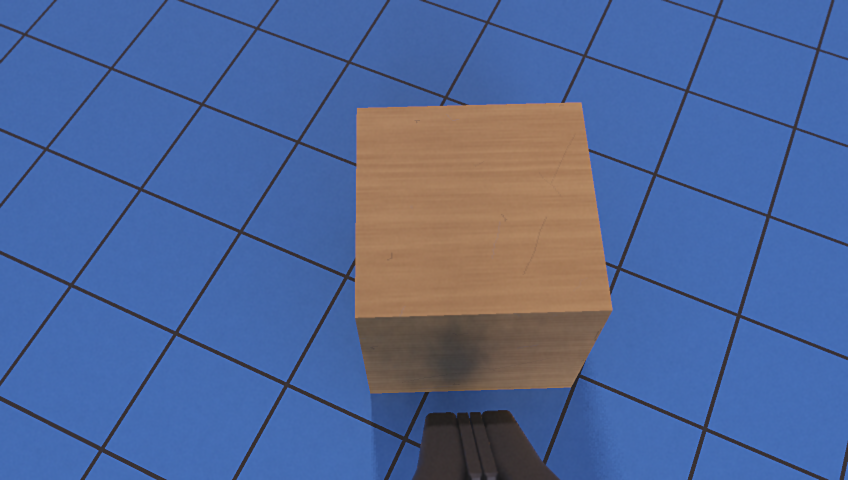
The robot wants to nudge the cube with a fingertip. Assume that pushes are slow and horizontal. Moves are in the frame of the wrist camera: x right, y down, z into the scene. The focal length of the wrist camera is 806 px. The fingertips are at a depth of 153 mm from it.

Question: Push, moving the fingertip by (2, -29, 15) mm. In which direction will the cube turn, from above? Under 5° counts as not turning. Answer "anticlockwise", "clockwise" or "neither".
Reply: neither

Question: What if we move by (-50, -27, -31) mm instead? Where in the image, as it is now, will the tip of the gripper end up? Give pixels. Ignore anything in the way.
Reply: (155, 338)

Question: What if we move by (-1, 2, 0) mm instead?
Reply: (465, 475)

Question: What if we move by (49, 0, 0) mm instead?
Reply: (725, 463)
